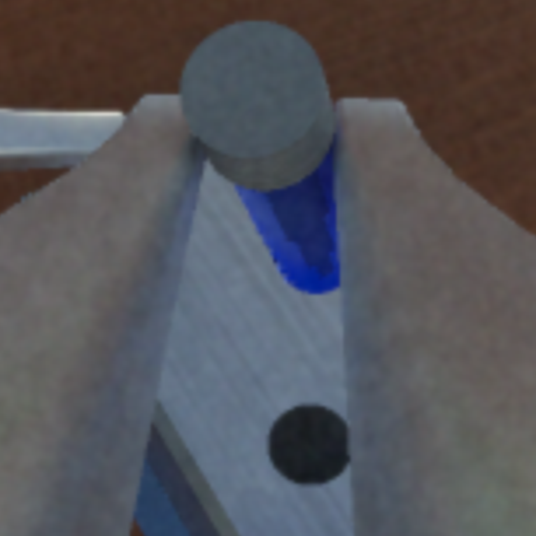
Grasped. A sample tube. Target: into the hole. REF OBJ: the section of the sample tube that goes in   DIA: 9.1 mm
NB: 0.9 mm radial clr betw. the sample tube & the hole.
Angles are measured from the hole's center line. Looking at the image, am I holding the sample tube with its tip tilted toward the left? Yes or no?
No

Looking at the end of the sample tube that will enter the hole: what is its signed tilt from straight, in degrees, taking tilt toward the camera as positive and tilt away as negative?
-17°

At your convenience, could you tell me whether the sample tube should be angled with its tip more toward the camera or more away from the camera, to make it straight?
Toward

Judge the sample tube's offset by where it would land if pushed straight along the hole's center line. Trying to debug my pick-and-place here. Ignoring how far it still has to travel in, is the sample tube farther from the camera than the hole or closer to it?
Farther
